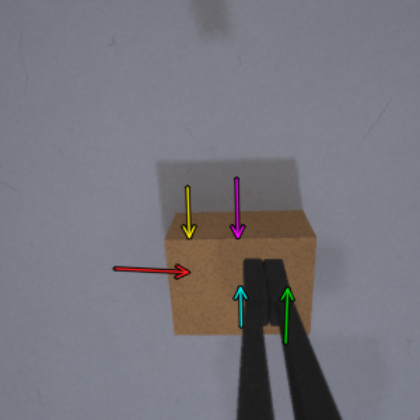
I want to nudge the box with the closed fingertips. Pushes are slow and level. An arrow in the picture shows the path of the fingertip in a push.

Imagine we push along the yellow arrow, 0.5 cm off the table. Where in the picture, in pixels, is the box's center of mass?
[240, 271]

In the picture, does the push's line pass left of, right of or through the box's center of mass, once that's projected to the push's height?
Left of it

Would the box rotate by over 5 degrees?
Yes.
